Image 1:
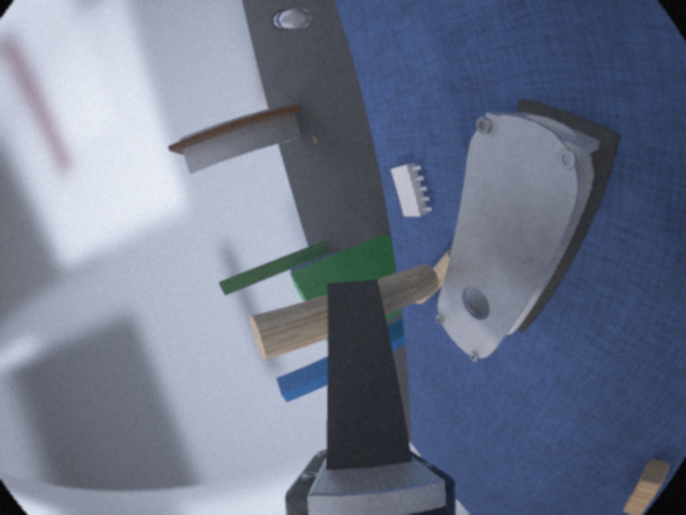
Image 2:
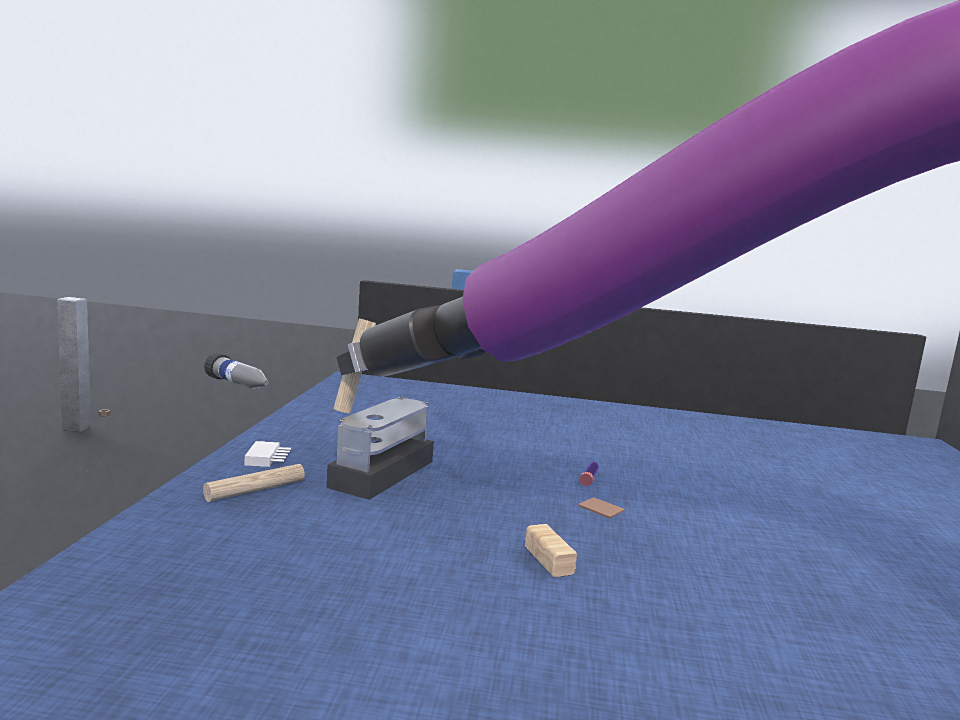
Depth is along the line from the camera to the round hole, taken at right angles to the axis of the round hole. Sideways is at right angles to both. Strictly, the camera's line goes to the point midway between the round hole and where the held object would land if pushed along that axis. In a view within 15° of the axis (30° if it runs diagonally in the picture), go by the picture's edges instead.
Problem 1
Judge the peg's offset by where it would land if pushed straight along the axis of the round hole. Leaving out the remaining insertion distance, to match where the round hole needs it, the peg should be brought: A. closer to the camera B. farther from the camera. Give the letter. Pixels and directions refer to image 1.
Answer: A

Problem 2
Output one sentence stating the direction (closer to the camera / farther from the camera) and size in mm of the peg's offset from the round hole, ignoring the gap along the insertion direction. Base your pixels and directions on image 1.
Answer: The peg is 21 mm farther from the camera.

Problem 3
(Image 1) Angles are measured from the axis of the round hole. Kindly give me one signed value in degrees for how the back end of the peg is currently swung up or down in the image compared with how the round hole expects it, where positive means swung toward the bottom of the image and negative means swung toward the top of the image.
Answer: -3°

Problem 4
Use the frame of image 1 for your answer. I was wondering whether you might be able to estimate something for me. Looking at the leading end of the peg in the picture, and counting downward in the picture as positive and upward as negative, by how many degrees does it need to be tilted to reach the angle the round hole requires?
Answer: -3°

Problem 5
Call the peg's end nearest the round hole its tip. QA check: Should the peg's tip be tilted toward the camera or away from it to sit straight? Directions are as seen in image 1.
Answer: The tip should be tilted 17° toward the camera.

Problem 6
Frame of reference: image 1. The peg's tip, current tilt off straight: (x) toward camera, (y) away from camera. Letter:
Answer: y

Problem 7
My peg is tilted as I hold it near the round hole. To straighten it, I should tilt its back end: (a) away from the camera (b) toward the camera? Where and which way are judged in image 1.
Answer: a

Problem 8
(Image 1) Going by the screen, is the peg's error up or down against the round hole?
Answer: The error is up on the screen.
